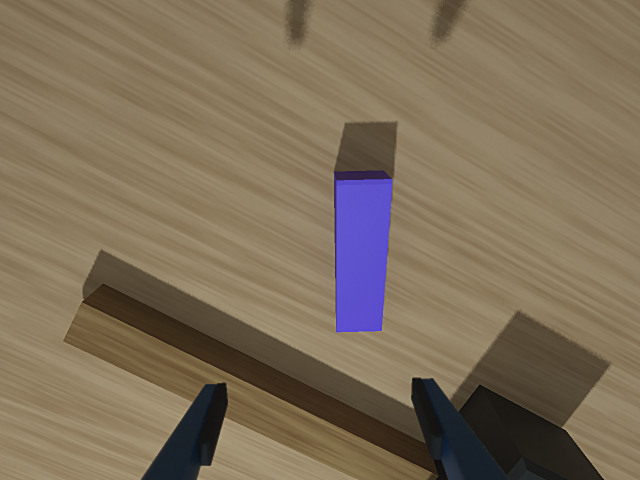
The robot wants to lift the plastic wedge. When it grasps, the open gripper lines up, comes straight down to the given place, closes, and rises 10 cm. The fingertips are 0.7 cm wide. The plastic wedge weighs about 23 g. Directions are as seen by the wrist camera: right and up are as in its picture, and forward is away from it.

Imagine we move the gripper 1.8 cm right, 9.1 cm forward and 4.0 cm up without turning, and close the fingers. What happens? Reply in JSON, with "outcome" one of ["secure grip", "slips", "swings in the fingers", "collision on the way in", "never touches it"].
{"outcome": "secure grip"}

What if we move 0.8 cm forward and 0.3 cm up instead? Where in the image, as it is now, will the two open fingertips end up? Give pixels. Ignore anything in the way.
[233, 371] and [405, 367]
